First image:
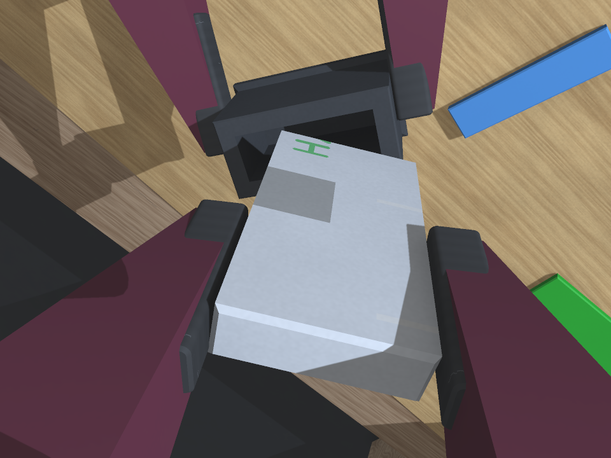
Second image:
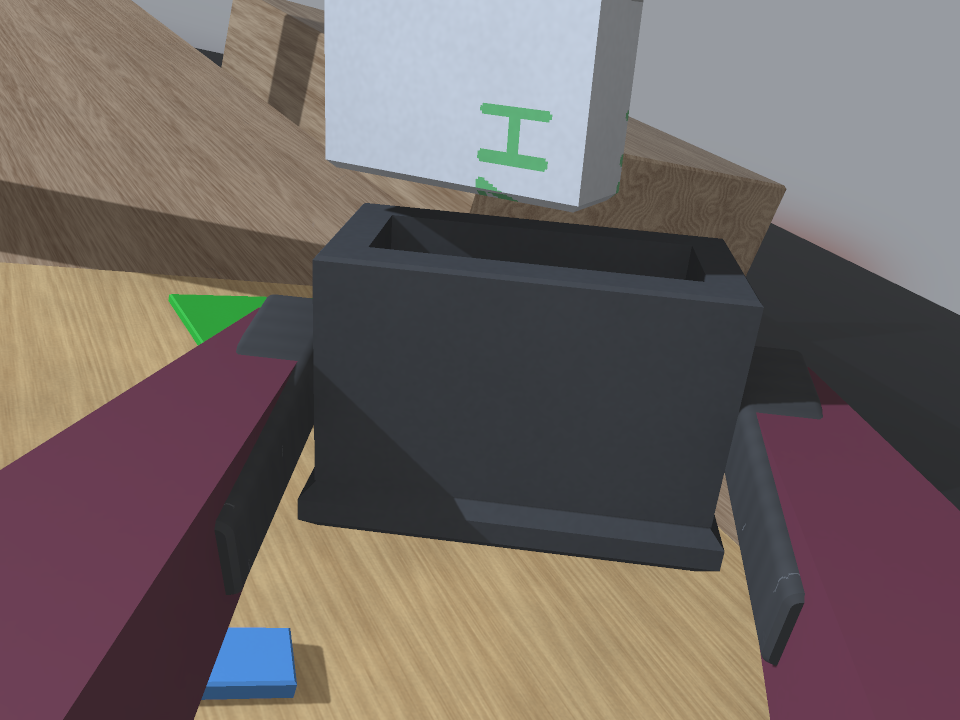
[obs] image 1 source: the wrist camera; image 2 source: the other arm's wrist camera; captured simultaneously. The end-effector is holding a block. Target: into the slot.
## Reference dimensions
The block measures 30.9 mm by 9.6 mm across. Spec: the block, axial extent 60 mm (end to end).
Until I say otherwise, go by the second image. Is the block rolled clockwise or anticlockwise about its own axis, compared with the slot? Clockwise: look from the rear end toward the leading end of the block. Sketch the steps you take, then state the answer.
Across its leading end, its midline runs from (359, 163) to (590, 206)
Matched to the slot, that would run from (331, 171) to (603, 194)
So it's rolled about 26° clockwise
=> clockwise

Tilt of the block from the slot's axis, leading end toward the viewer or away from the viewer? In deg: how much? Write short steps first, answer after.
If it were straight, the block would be seen about 77° from end-on
It's seen about 79° from end-on
Its rear end leans 79 - 77 = 2° away from the viewer, so its leading end points toward the viewer
=> toward, 2°

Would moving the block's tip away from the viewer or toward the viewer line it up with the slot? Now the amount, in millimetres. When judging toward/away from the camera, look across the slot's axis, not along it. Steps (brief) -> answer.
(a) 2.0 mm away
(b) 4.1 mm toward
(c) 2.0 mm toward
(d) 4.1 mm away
The second image: leading end at (466, 183), slot at (538, 246)
The first image: leading end at (343, 163), slot at (307, 147)
Let g be the gap along the axis, d the offset away from the second image's camera, and s the offset to the right in the second image
s ≈ -8.3 mm
In the second image it looks 5.8 mm out along the axis: 0.96 g + 0.29 d + 0.01 s = 5.8
In the first image it looks 0.7 mm out along the axis: 0.4 g + 0.75 d + 0.52 s = 0.7
Solving: g = 4.9 mm, d = 4.1 mm
=> b

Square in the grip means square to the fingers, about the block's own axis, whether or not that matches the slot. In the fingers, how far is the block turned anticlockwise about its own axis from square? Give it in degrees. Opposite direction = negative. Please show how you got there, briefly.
Across its leading end, its midline runs from (359, 163) to (590, 206)
Square in the fingers, that would run from (348, 165) to (597, 202)
So it's rolled about 8° clockwise
=> -8

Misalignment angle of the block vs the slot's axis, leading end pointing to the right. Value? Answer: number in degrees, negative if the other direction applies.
1

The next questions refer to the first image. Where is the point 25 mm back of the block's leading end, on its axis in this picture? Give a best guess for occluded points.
(336, 221)

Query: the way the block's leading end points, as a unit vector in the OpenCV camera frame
[0.11, -0.55, 0.83]

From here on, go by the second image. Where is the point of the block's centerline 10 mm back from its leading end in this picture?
(471, 85)

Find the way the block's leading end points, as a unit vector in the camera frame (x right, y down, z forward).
[-0.06, 0.92, 0.39]

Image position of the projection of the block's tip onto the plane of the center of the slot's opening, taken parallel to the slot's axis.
(462, 228)

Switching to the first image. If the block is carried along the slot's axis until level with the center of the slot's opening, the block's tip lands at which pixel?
(345, 154)
